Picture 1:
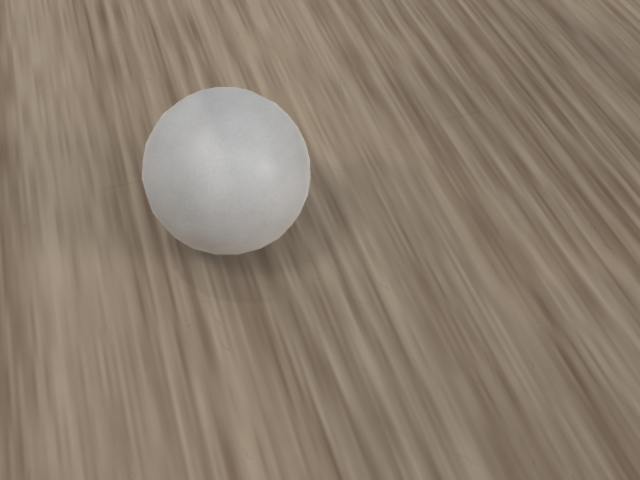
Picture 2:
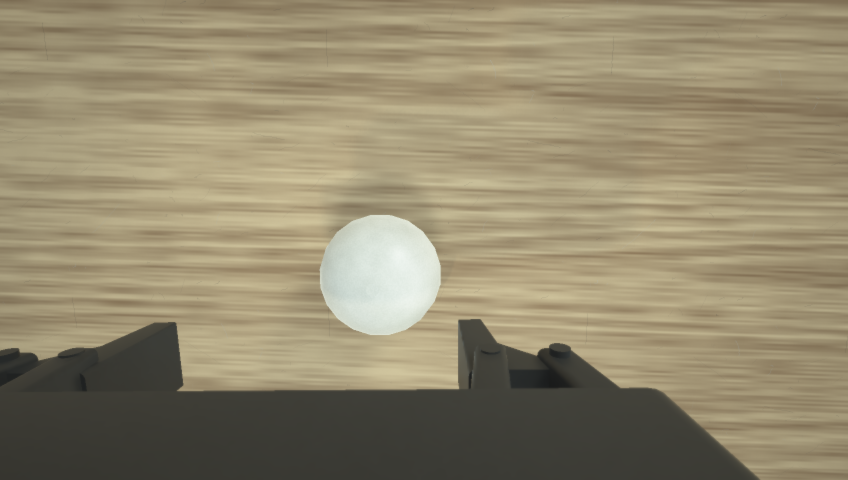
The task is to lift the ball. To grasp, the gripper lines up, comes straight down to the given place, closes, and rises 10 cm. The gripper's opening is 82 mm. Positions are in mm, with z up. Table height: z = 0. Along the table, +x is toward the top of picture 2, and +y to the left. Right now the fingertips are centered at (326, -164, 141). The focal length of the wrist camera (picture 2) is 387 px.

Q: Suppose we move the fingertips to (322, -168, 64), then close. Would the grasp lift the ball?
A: No

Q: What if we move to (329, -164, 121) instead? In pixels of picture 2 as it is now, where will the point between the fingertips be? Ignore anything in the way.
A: (334, 322)

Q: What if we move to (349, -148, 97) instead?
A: (306, 251)
